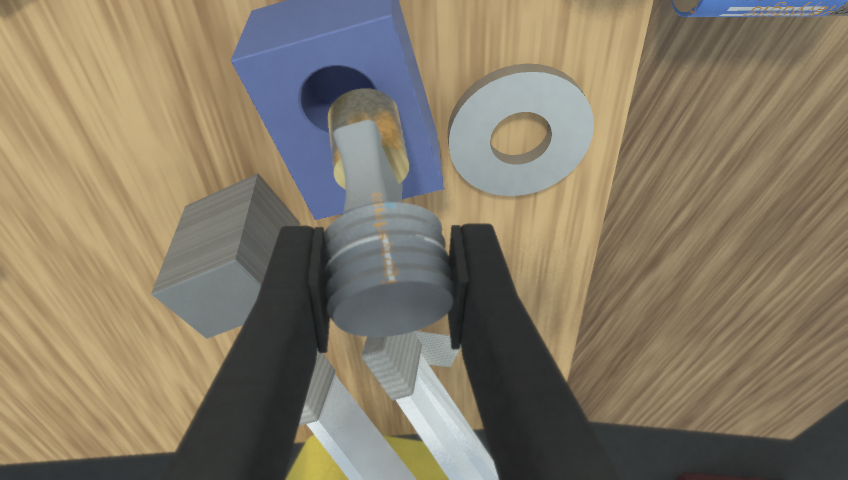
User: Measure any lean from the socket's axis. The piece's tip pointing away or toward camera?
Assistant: toward
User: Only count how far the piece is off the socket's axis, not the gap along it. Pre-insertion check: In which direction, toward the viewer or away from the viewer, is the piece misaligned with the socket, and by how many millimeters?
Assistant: Away from the viewer, 0.6 mm
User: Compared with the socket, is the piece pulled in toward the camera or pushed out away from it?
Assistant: Pushed out
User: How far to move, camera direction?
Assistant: 0.6 mm toward the camera.
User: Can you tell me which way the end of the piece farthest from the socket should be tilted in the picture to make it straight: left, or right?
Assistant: Left
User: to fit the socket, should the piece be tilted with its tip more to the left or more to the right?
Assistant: right
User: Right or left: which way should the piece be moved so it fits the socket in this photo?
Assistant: left
